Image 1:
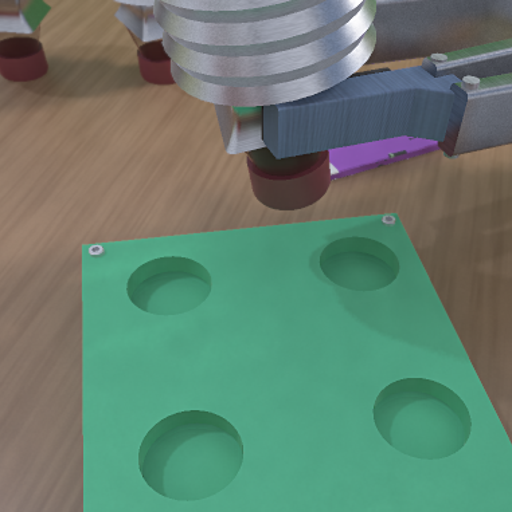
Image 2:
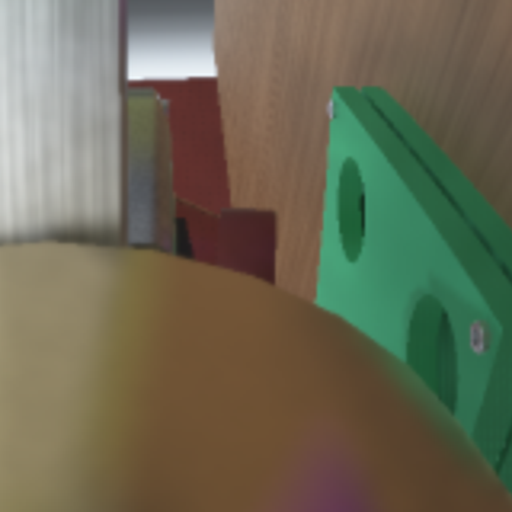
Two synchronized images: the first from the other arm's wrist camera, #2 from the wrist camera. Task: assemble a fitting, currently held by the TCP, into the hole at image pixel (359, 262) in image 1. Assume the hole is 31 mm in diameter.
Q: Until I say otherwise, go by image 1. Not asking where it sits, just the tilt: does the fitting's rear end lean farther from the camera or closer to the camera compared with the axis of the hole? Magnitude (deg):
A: 4 degrees closer

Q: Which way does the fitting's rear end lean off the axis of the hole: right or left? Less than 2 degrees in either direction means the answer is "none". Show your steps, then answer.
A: Tip at x=291, y=185
50 mm back along its center line: x=269, y=30
If it were straight, that would be at x=299, y=25
The difference has a component of 28.9 px left
At about 3.65 px/mm, that's 28.9 / 3.65 = 7.9 mm
Its rear end leans asin(7.9 / 50) = 9° that way, so its tip points right
Answer: left

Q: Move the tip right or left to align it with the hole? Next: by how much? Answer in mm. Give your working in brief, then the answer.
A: Tip at x=291, y=185, hole at x=359, y=262
Gap along the axis ≈ 30.1 mm
Pushed straight in, it lands at x=288, y=254
Its miss has a component of 71.3 px left
Scale that way ≈ 2.58 px/mm
Offset = 71.3 / 2.58 = 27.6 mm
Answer: 27.6 mm right

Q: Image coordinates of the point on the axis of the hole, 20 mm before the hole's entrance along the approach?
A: x=367, y=219

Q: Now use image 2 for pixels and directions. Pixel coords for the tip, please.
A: x=274, y=270

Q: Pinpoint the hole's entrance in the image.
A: x=430, y=368

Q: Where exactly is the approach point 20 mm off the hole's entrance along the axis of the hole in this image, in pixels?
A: x=339, y=374

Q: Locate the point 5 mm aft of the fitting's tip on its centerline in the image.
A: x=252, y=269

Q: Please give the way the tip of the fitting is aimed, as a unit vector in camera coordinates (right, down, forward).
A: [0.98, 0.04, -0.17]

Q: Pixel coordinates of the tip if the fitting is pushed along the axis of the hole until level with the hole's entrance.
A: x=402, y=265

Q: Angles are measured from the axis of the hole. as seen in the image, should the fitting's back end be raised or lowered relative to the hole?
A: it should be lowered.

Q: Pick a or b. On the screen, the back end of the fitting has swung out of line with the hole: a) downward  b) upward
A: b

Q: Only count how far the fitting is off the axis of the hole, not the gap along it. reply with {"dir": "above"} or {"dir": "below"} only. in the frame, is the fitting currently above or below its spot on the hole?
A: {"dir": "above"}

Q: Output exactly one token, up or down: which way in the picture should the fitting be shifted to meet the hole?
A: down

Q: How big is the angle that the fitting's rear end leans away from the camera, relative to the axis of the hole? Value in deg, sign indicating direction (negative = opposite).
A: 8

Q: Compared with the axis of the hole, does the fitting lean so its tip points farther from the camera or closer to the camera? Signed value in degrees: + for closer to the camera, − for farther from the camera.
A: 8
